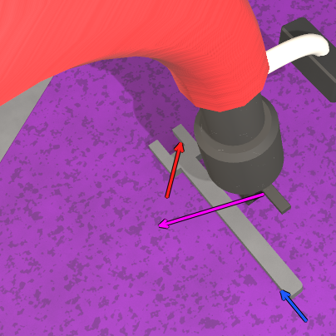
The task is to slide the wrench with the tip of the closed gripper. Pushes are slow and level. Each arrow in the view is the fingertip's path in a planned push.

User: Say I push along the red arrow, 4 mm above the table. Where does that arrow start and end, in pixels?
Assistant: From (167, 196) to (180, 143)

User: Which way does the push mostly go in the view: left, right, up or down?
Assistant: up

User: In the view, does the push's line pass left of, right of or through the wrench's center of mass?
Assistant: Left of it

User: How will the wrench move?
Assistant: It slides, and turns clockwise by about 20° (seen from above).
